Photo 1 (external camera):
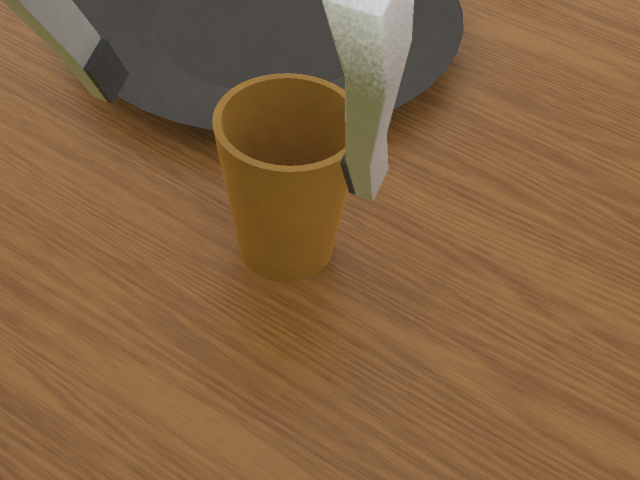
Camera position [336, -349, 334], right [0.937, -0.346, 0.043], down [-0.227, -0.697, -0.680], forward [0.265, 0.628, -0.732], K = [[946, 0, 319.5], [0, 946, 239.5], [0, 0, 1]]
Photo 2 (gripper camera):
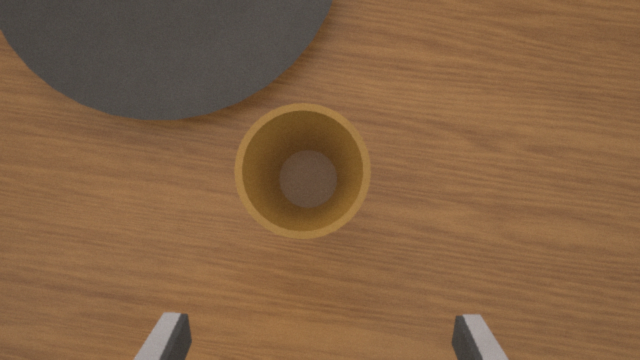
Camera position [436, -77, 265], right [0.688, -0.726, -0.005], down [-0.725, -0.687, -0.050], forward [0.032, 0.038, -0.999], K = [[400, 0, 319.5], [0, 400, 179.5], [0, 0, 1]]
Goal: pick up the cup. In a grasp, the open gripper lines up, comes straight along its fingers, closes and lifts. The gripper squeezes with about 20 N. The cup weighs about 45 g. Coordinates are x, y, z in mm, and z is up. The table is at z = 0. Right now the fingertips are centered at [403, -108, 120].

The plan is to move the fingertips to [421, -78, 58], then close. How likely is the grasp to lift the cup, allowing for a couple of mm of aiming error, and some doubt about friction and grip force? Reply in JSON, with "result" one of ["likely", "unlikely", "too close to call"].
{"result": "unlikely"}
